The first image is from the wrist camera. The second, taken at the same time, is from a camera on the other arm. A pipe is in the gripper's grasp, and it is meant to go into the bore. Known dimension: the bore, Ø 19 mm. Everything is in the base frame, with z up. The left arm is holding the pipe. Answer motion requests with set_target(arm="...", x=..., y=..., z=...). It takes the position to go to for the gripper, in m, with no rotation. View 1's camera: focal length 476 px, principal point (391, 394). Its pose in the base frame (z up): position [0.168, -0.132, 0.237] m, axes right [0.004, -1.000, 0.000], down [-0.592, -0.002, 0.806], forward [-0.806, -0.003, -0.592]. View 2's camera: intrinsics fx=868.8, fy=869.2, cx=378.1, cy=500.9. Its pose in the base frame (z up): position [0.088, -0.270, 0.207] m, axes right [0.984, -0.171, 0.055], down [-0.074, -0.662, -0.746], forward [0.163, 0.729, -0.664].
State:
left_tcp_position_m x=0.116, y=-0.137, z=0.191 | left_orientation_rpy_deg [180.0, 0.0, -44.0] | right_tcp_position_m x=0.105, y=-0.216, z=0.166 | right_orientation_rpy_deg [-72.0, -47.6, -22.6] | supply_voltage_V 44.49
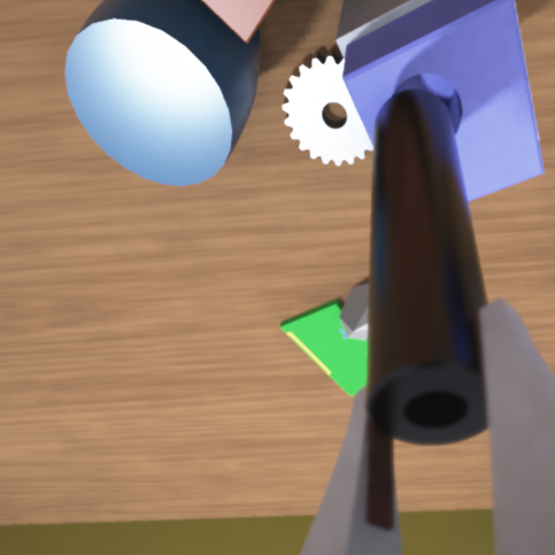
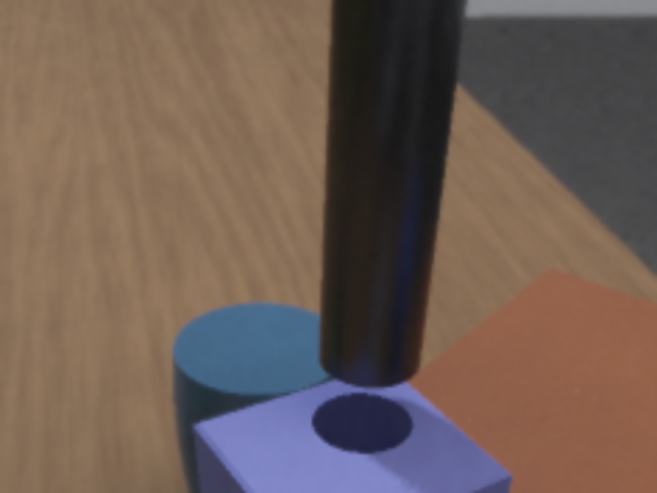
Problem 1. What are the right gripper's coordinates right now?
x=0.105, y=-0.216, z=0.166
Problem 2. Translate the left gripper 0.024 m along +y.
set_target(arm="left", x=0.116, y=-0.113, z=0.191)
